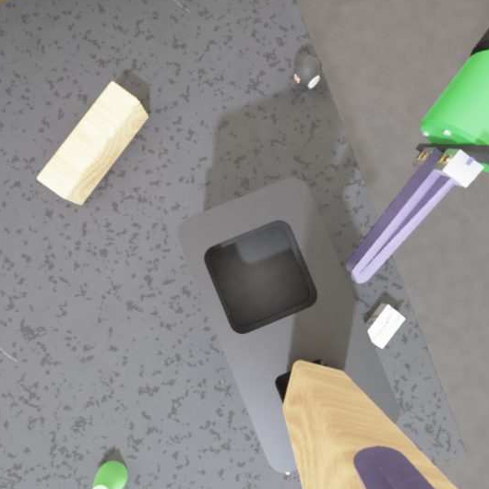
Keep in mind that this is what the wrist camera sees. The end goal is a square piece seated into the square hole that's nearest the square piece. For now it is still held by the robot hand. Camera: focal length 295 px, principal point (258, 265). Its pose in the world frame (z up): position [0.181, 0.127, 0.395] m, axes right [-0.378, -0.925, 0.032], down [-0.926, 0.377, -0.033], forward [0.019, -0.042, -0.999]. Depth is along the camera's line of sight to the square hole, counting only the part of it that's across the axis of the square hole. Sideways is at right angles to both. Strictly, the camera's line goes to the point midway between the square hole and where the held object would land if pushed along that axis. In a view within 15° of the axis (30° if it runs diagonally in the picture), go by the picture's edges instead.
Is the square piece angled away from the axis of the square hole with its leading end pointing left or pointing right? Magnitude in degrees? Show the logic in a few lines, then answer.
Leading end at (314, 391)
50 mm back along its center line: (332, 424)
If it were straight, that would be at (332, 424)
The difference has a component of 0.0 px right
At about 1.68 px/mm, that's 0.0 / 1.68 = 0.0 mm
Its rear end leans asin(0.0 / 50) = 0° that way
Answer: 0°
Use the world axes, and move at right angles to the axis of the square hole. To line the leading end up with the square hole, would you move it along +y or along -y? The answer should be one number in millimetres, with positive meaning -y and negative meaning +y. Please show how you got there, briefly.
Move right ≈ -4.5 mm, along [0.10, -1.00, 0.00]
Move farther from the camera ≈ 1.2 mm, along [-1.00, -0.10, 0.00]
y: -4.5 × -1.0 + 1.2 × -0.1 = 4.4 mm
Answer: -4.4
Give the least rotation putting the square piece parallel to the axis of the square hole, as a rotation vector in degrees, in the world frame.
[0, 0, 0]
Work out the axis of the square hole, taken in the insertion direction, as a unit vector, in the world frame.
[0.00, 0.00, -1.00]
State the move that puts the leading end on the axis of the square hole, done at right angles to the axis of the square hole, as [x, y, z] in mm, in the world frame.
[-1.6, 4.3, 0.0]
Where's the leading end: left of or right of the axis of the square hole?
right
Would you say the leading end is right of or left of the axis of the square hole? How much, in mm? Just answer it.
4.5 mm right
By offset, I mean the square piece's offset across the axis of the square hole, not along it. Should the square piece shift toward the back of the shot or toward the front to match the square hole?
Toward the back
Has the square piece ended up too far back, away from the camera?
No
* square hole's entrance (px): (308, 393)
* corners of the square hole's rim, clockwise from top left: (272, 378), (323, 356), (344, 408), (293, 430)
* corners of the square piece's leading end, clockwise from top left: (295, 360), (345, 372), (332, 423), (282, 410)
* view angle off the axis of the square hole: 24°
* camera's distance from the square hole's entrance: 25.4 cm
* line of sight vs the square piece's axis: 24°
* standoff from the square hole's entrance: 4.7 mm
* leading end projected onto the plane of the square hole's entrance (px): (312, 389)
